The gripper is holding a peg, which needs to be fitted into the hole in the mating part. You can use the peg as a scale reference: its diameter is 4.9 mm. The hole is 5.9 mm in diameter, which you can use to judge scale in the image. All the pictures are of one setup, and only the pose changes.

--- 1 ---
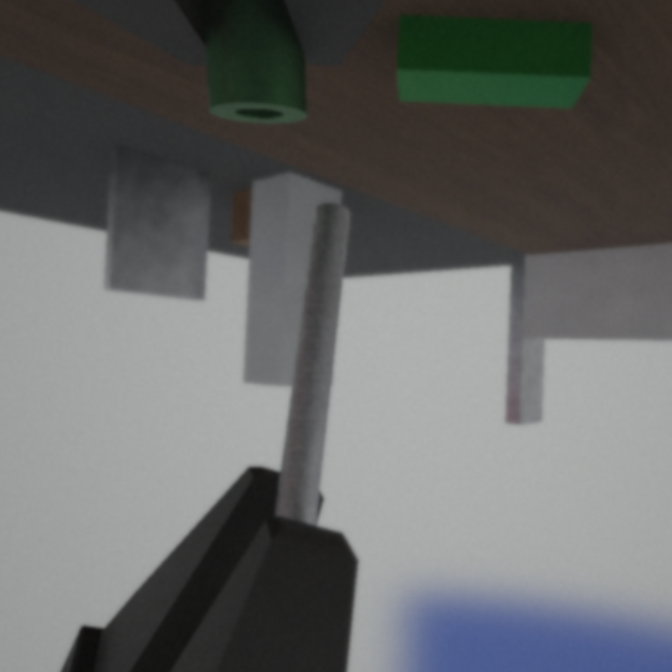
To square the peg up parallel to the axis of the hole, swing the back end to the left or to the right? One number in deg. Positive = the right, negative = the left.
9
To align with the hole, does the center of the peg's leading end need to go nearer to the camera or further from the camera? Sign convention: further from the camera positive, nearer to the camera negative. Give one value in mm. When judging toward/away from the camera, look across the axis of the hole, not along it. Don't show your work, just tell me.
-6
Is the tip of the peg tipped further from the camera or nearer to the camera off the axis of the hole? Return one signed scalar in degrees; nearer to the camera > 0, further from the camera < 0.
-28
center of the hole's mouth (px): (259, 113)
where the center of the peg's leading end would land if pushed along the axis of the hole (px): (330, 125)
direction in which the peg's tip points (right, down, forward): [0.06, -0.94, 0.32]
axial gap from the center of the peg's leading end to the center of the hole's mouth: 12 mm

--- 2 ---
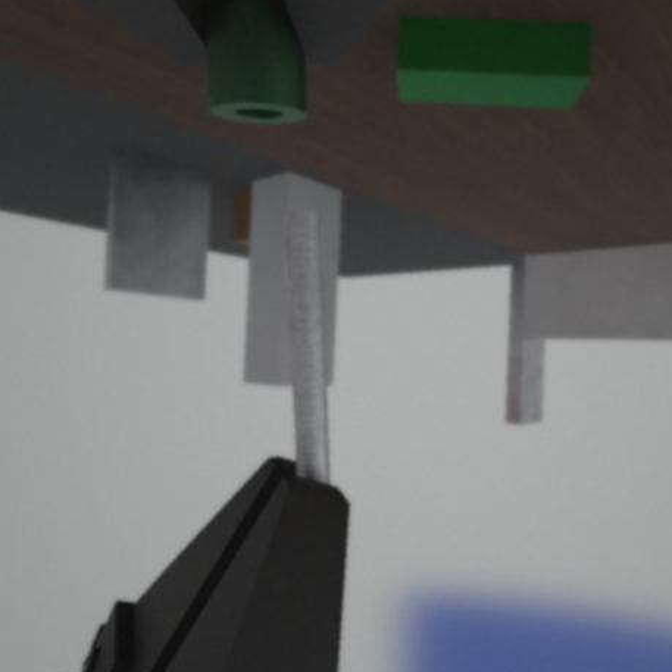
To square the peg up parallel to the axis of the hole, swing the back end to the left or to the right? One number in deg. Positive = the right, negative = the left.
0
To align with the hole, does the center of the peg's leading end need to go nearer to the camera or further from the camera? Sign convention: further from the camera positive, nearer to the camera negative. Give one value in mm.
-4
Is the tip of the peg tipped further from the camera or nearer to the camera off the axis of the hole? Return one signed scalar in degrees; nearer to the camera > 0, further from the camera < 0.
0
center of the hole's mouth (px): (259, 113)
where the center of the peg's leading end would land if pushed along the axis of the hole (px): (299, 121)
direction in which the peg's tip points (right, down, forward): [0.00, -0.98, -0.18]
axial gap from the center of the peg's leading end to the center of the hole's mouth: 12 mm

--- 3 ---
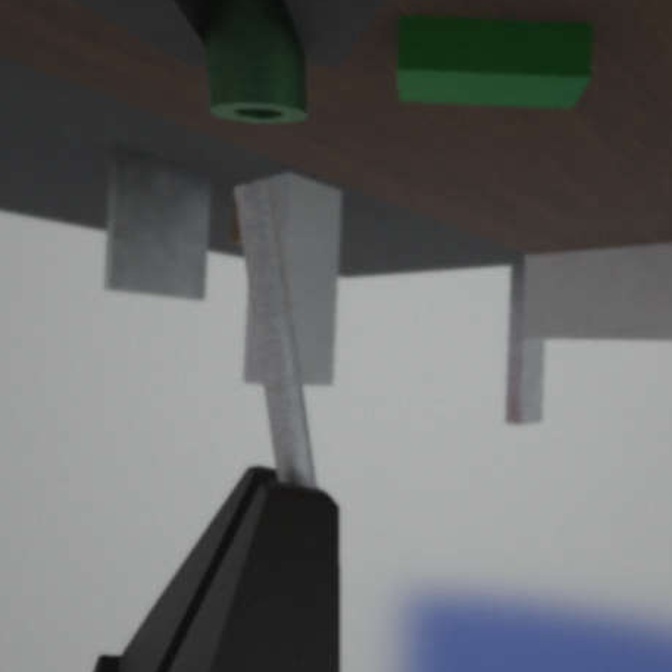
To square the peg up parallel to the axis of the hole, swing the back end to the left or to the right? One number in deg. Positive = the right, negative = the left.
-5
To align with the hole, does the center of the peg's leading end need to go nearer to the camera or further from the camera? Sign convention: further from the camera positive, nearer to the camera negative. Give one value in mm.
1
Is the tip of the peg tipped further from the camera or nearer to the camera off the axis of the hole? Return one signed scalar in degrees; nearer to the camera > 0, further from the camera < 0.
-6
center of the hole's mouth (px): (259, 113)
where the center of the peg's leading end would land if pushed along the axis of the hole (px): (250, 111)
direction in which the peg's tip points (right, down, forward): [-0.12, -0.99, -0.10]
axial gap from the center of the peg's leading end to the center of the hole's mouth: 9 mm

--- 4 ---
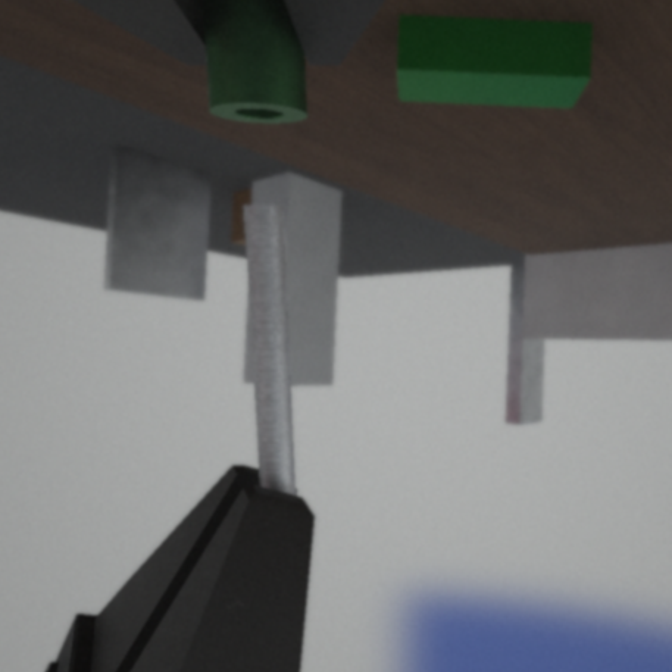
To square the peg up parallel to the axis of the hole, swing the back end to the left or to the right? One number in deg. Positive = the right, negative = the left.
0
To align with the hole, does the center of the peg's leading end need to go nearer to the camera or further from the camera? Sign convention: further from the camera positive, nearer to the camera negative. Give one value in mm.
0
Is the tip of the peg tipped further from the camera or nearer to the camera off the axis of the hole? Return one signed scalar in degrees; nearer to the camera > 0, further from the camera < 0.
0
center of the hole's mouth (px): (259, 113)
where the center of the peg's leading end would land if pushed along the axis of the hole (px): (258, 114)
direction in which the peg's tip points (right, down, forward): [0.00, -0.98, -0.18]
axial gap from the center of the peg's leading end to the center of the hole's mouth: 11 mm

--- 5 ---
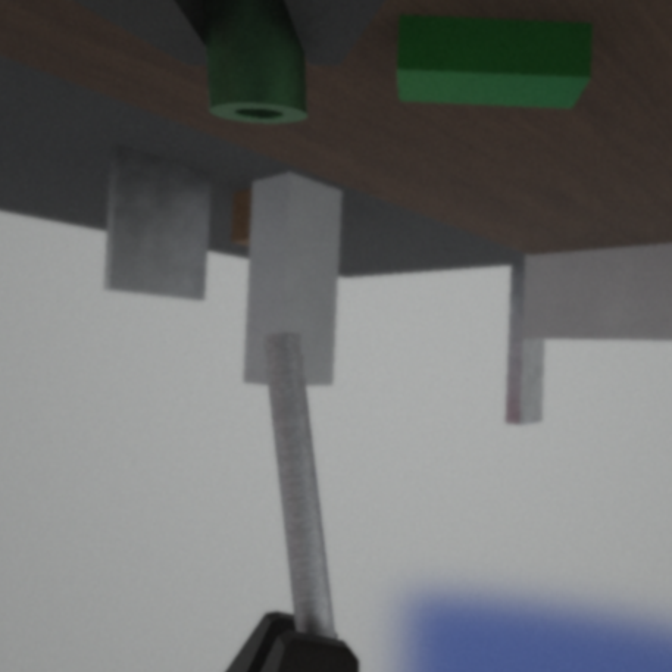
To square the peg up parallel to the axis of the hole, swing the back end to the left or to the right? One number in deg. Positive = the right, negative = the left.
-4
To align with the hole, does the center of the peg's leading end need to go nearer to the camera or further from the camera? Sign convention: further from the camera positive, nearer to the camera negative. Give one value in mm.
1
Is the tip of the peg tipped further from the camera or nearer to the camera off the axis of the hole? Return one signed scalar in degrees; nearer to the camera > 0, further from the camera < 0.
-16
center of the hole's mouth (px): (259, 113)
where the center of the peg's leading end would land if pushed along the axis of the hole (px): (271, 113)
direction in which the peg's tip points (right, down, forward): [-0.13, -0.99, 0.07]
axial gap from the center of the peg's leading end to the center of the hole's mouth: 28 mm

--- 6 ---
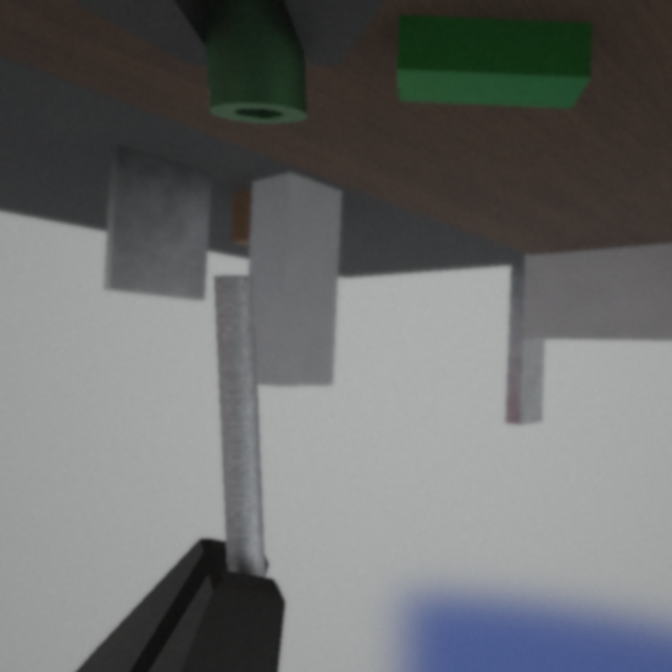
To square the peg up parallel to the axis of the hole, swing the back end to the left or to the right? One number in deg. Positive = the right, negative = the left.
1
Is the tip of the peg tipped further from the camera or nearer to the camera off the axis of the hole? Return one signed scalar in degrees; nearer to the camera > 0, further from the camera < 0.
-6
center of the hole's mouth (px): (259, 113)
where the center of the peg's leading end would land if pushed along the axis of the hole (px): (223, 112)
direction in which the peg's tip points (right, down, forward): [-0.02, -1.00, -0.08]
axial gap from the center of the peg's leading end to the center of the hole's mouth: 20 mm

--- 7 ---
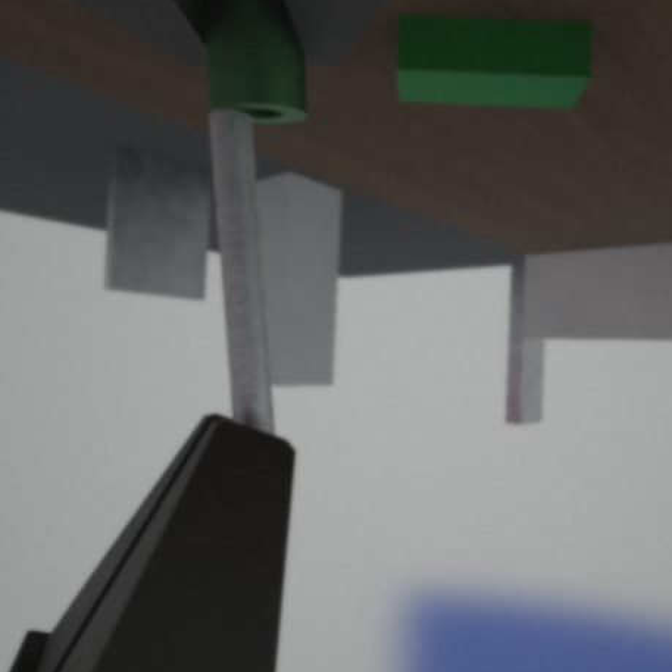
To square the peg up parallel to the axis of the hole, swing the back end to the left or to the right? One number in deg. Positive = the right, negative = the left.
-1
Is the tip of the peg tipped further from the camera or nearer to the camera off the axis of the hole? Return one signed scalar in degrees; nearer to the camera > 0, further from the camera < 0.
-11
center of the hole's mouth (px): (259, 113)
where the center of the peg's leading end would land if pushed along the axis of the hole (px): (230, 112)
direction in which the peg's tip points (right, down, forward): [-0.08, -1.00, 0.00]
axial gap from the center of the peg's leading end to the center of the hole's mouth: 1 mm
